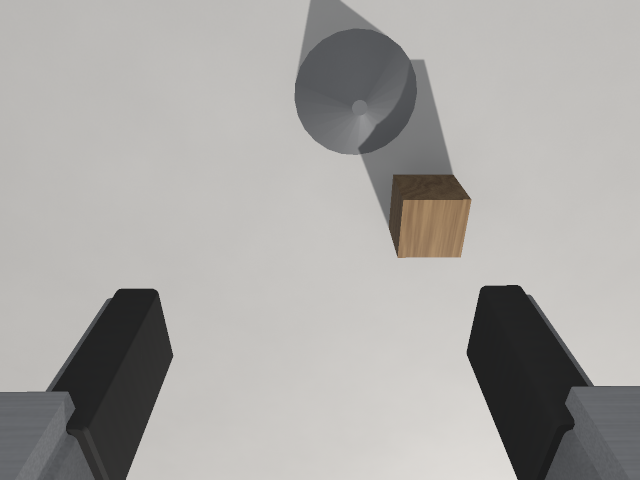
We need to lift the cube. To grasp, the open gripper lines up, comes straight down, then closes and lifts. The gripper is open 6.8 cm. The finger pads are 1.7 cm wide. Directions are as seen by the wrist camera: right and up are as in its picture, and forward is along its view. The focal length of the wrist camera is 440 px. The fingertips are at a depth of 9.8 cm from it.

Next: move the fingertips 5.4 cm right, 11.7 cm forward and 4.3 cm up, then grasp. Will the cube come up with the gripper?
Yes

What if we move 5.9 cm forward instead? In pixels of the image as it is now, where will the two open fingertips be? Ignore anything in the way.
(224, 292) and (414, 290)

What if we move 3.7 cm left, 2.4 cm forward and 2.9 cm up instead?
(63, 204) and (309, 201)

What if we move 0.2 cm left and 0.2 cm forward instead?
(160, 322) and (460, 320)

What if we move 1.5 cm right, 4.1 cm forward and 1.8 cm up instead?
(259, 242) and (474, 240)

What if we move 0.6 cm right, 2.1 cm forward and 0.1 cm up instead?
(217, 304) and (469, 302)

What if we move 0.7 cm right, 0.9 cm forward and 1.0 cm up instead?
(207, 274) and (487, 272)
